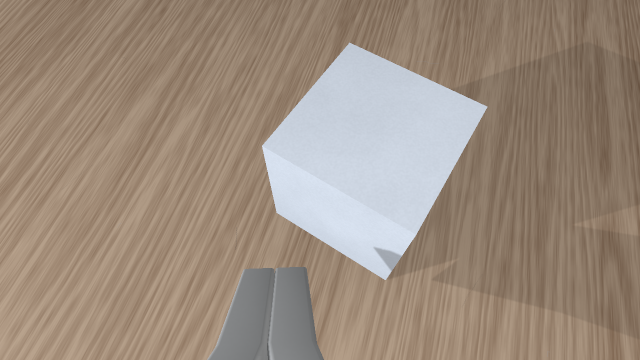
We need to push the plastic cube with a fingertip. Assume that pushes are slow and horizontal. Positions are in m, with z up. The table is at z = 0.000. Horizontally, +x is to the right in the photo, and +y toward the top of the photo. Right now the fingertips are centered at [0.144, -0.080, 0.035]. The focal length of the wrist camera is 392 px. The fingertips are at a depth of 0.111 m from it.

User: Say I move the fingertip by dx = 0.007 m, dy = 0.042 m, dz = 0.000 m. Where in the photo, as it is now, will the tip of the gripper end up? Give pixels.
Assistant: [304, 165]

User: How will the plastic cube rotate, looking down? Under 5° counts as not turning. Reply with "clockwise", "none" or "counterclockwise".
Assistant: clockwise

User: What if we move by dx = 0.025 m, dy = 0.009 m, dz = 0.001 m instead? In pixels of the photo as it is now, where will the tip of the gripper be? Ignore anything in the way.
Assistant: [364, 261]

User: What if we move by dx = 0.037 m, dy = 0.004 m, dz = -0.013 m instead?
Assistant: [396, 290]
